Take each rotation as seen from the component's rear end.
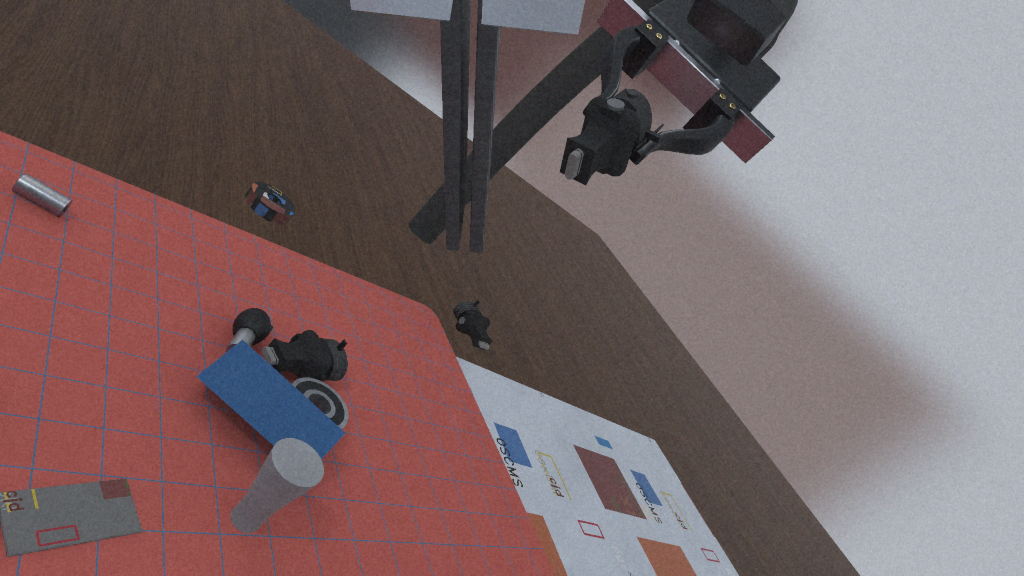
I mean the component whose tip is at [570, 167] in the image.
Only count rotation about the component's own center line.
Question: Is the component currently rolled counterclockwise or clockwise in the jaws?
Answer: Clockwise

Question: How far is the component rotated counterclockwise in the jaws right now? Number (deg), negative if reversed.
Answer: -21
